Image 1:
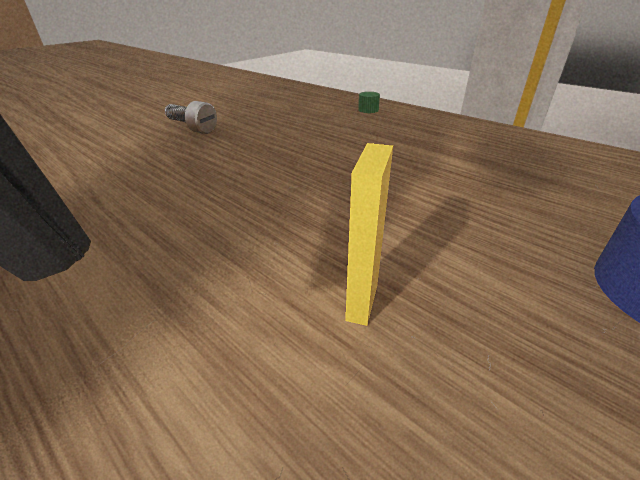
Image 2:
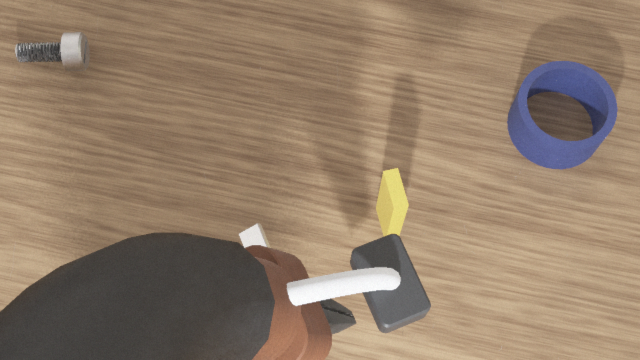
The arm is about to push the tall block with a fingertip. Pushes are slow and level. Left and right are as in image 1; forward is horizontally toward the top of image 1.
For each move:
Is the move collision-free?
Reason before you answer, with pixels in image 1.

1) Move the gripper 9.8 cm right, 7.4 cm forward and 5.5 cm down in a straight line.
Path of the gripper's tip: (62, 265) to (372, 251)
Height above the table: 9.6 cm to 4.1 cm
After 10.5 cm, a finger hits the tall block at (349, 240).
Answer: No
